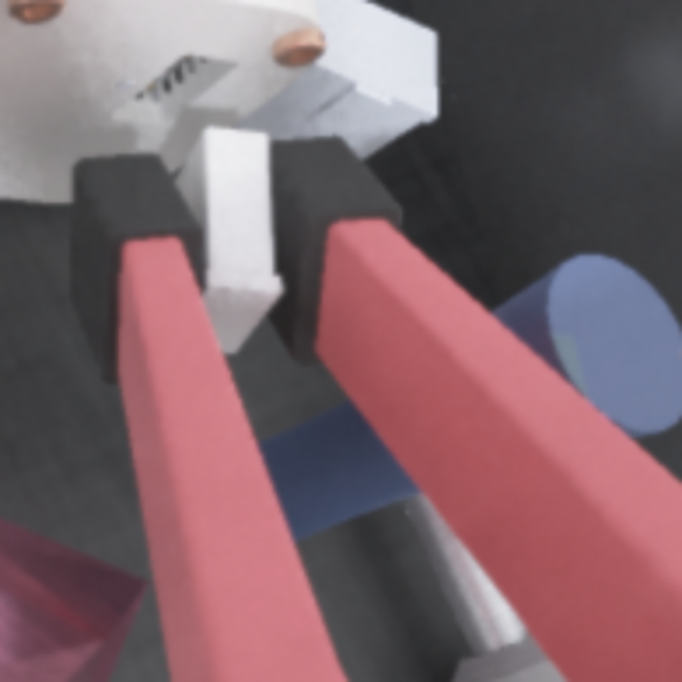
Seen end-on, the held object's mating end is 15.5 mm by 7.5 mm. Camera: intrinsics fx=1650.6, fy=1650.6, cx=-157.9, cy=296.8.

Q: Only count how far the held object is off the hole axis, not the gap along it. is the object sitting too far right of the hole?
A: yes

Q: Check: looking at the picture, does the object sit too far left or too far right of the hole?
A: Too far right

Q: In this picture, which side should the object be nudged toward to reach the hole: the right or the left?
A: It should be nudged toward the left.

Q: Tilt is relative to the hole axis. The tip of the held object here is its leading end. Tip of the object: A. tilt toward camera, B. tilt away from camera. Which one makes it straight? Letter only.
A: A

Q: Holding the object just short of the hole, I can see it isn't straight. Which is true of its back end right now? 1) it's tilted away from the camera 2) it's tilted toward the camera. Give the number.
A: 2

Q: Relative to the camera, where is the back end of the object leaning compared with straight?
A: Toward the camera

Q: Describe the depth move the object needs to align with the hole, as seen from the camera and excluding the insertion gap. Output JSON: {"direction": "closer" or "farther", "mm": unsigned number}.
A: {"direction": "closer", "mm": 3.1}

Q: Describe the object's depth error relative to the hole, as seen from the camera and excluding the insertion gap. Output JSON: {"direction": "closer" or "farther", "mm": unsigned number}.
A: {"direction": "farther", "mm": 3.1}

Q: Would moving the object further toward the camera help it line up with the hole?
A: Yes

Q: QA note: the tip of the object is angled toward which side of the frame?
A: Right

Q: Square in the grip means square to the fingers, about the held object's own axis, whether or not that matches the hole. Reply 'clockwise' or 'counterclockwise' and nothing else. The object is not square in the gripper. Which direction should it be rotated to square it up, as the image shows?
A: counterclockwise

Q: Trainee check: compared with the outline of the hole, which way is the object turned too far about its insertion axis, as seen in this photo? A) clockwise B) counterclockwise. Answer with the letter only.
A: B

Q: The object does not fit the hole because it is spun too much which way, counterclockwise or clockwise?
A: counterclockwise

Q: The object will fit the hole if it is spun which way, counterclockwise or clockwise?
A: clockwise
